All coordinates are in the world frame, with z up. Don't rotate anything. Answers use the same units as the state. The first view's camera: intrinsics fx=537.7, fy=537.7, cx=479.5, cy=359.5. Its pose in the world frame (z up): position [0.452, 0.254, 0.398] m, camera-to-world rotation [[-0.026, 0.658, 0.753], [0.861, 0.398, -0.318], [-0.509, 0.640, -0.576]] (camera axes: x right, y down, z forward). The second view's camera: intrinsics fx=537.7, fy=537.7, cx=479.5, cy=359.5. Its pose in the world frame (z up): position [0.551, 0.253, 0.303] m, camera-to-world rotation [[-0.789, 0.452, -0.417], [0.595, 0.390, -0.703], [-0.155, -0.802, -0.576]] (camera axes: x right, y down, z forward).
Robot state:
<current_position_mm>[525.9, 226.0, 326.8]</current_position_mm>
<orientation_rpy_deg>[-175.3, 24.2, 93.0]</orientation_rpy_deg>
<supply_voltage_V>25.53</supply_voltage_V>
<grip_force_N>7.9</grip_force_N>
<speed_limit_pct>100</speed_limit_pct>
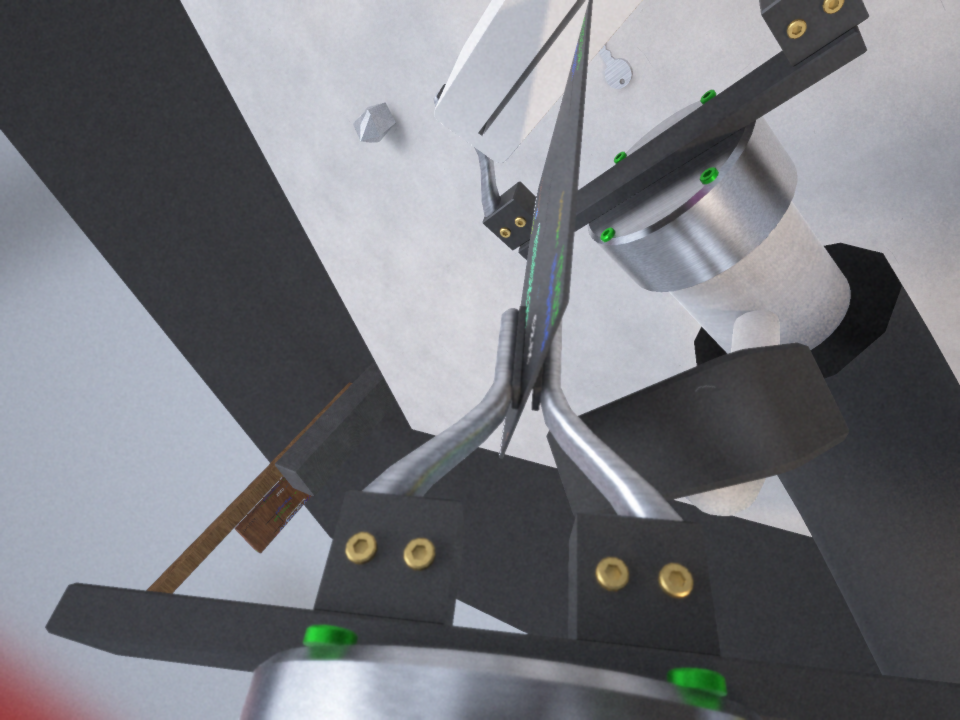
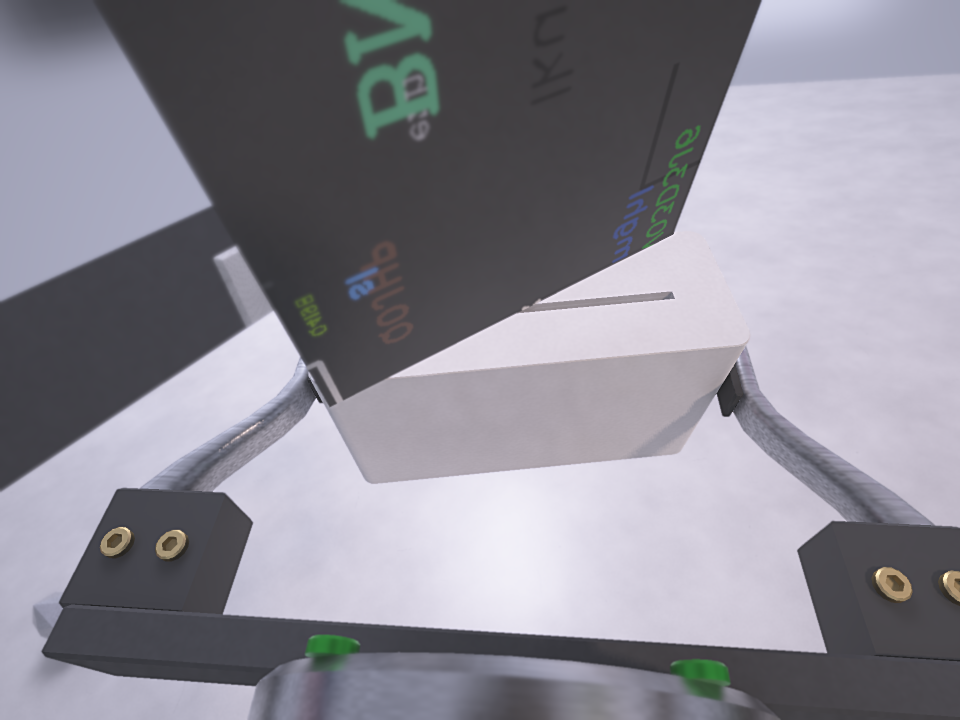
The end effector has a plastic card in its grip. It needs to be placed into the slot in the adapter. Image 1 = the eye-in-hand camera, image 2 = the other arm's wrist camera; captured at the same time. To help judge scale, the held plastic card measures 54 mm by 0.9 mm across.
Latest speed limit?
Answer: 100%
